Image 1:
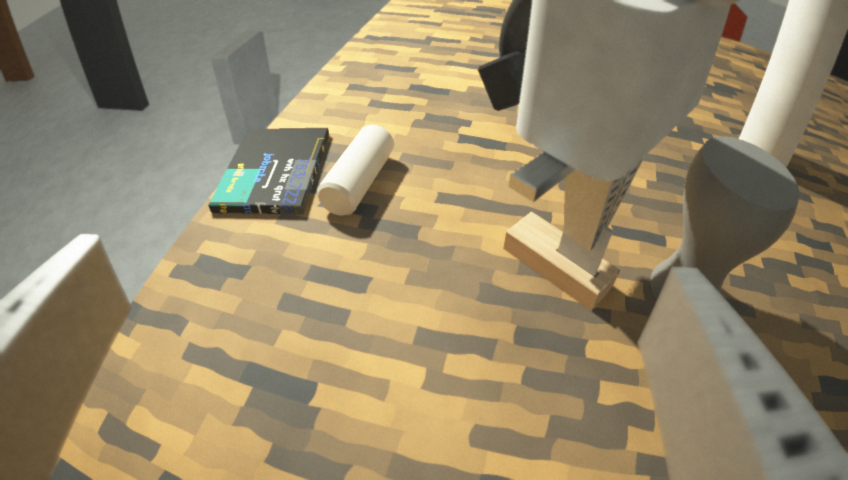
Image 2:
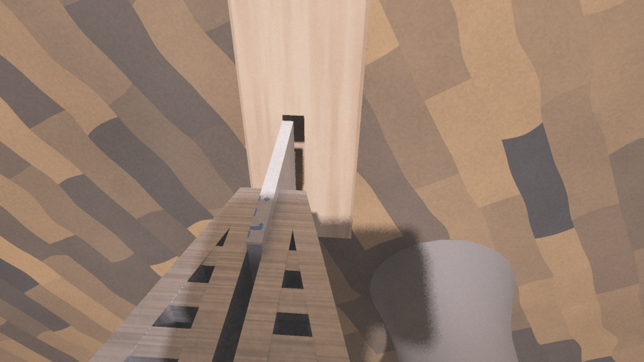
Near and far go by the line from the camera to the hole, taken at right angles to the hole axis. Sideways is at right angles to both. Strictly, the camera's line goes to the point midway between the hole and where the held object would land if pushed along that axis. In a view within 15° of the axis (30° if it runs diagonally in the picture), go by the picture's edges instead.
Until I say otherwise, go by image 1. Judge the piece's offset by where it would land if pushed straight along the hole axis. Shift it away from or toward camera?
Away
